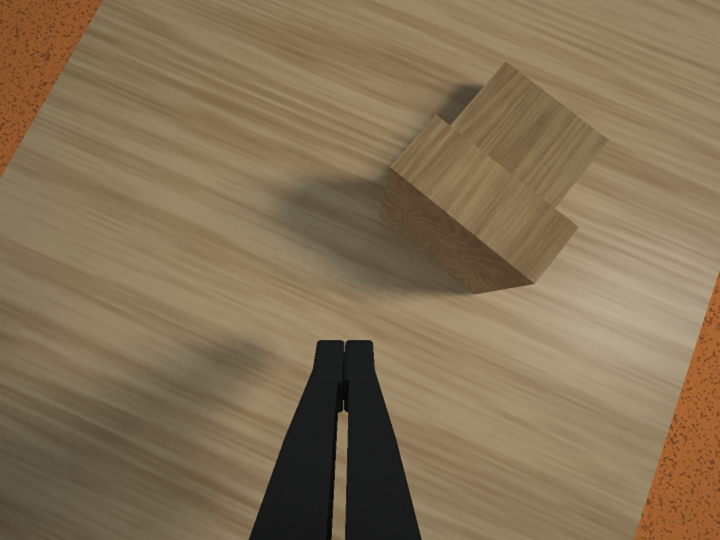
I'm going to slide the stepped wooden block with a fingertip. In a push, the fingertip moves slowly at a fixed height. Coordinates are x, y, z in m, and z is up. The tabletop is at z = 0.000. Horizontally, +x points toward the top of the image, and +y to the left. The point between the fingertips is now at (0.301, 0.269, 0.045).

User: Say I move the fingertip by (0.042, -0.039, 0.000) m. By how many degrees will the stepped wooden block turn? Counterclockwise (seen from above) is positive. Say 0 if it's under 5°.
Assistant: 0
